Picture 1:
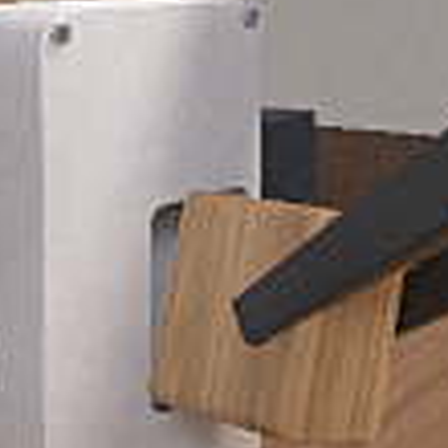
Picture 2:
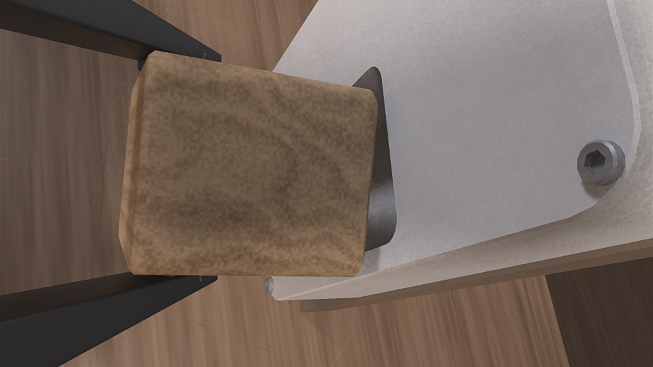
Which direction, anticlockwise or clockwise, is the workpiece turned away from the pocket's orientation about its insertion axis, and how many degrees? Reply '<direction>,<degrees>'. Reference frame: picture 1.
clockwise,18

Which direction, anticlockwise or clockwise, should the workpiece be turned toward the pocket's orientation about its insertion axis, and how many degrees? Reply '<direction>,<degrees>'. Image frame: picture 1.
anticlockwise,18

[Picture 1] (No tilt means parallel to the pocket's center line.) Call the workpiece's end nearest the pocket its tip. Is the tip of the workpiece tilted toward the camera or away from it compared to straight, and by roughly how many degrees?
Away from the camera, 2°
